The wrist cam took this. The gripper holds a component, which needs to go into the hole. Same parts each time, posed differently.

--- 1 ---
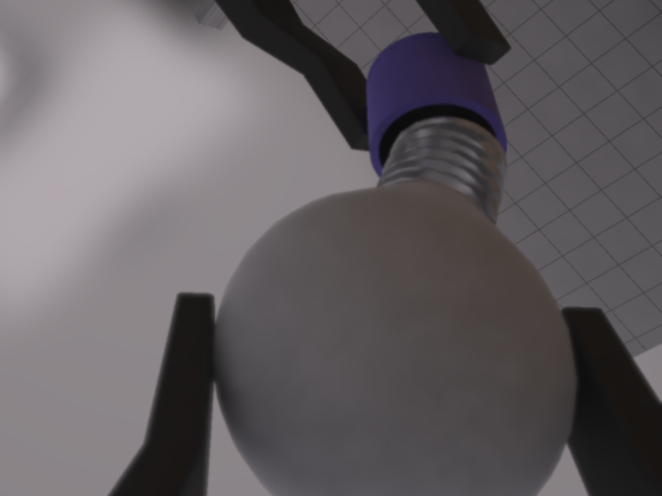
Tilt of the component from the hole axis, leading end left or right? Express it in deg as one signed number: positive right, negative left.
16
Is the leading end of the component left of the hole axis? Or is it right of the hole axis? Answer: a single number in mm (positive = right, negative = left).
2.4
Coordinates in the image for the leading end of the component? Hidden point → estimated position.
(449, 160)
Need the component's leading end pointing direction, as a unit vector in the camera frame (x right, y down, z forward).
[0.46, -0.56, 0.69]

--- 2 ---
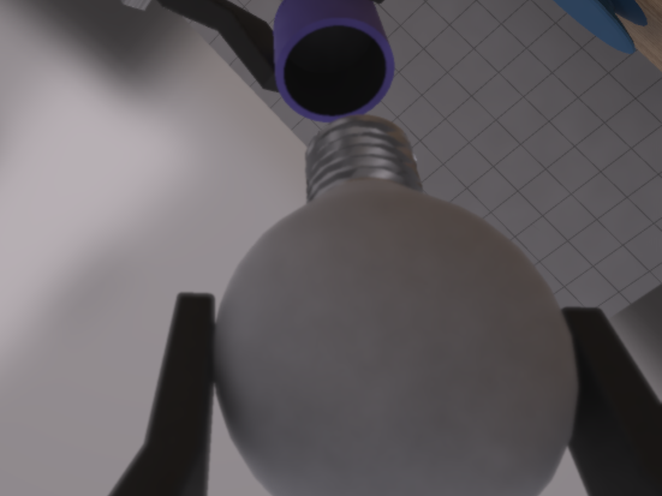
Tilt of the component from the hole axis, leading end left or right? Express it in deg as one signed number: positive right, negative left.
3
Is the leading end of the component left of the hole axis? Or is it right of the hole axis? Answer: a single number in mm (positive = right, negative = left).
1.7
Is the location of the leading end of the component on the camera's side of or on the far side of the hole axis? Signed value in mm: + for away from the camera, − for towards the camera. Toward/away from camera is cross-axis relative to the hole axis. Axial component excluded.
11.1
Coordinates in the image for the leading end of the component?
(358, 156)
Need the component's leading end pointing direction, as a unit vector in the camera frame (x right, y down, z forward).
[0.14, -0.58, 0.81]

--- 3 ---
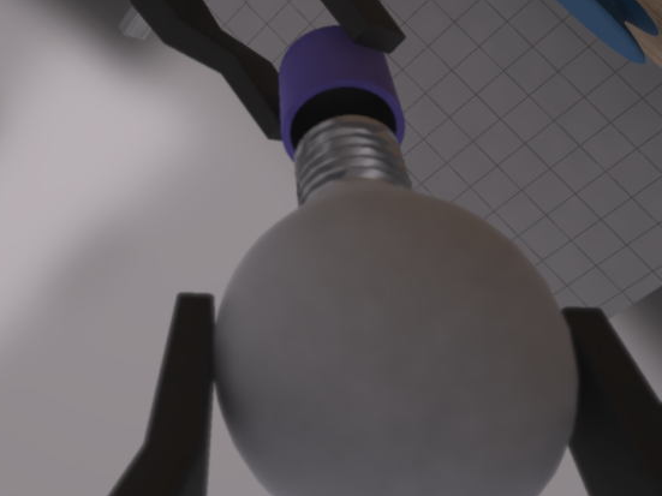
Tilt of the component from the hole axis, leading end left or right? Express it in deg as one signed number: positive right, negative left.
0
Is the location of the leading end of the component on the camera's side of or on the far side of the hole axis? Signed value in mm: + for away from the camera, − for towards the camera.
0.4
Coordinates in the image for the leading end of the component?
(347, 157)
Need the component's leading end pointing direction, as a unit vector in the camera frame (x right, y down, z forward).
[0.09, -0.57, 0.82]

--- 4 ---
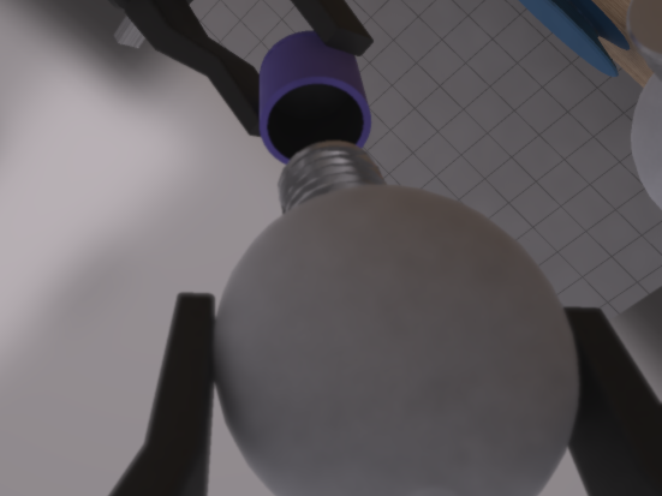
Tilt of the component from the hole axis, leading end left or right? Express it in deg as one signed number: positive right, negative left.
-5
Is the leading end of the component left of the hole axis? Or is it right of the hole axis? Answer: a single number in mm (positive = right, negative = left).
1.6
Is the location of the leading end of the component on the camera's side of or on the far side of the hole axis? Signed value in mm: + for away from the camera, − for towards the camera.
1.3
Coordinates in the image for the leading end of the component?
(329, 184)
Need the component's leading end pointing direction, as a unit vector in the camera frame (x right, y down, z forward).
[0.03, -0.45, 0.89]

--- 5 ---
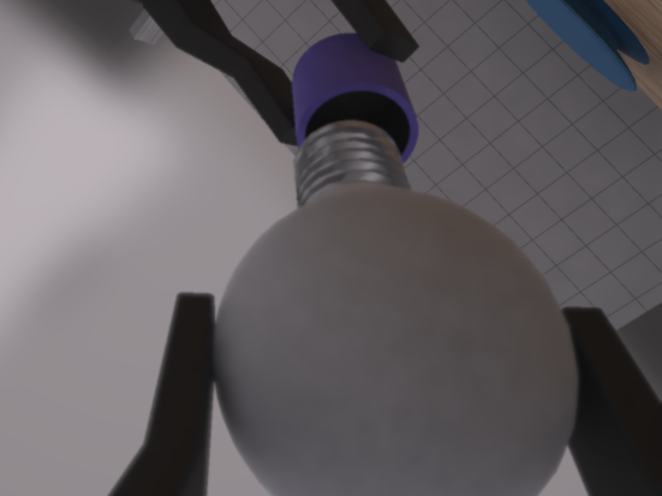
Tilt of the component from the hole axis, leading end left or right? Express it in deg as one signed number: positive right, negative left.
0
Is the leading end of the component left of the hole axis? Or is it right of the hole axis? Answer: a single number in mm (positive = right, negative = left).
-3.8
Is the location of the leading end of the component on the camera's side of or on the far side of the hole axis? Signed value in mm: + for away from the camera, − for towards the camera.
-1.2
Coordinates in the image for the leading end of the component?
(346, 162)
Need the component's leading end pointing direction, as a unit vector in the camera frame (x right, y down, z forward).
[0.09, -0.55, 0.83]

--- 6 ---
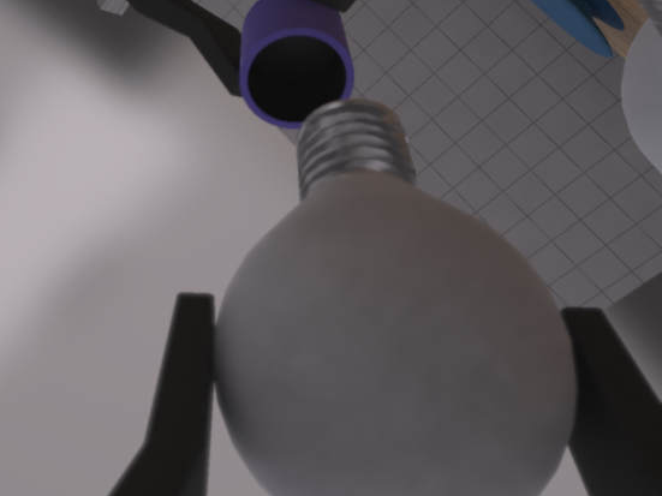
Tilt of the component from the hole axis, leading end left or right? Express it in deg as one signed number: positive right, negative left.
2
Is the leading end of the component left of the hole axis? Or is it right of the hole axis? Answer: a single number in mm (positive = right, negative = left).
11.0
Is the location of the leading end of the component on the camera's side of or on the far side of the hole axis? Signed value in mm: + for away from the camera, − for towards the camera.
3.1
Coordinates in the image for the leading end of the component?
(349, 138)
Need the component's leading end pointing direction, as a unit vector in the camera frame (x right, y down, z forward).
[0.09, -0.65, 0.75]

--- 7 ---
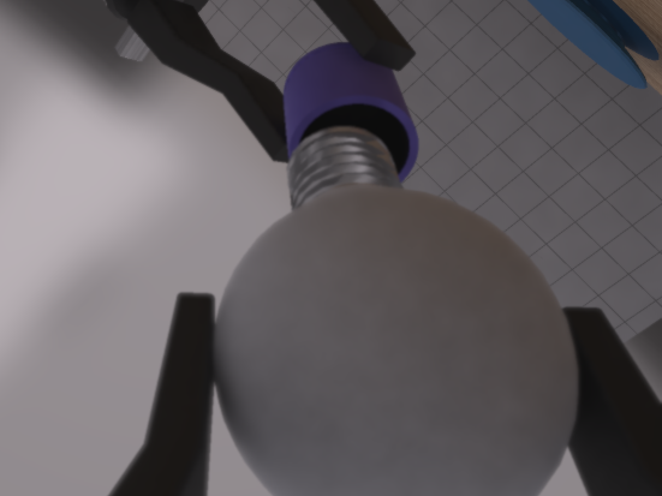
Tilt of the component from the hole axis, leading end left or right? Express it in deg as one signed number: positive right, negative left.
-1
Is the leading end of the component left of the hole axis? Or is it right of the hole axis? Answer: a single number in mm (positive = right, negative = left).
-4.1
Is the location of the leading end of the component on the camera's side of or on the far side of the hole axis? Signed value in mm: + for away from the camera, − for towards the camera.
3.7
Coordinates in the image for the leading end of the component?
(339, 168)
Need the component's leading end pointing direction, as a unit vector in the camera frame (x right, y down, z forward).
[0.07, -0.52, 0.85]

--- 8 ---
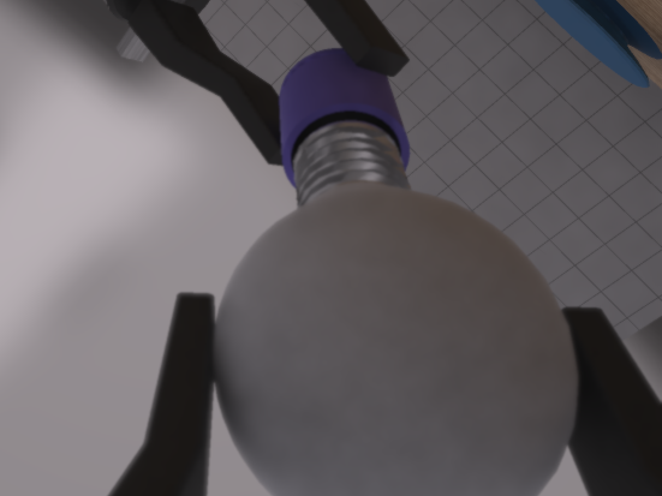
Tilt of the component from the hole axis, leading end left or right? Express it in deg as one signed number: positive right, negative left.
0
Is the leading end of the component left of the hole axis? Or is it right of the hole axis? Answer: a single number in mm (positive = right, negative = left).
0.0
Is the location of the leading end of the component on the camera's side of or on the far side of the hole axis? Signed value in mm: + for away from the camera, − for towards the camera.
0.0
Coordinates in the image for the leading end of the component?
(346, 162)
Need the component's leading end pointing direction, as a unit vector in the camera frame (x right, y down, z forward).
[0.09, -0.55, 0.83]
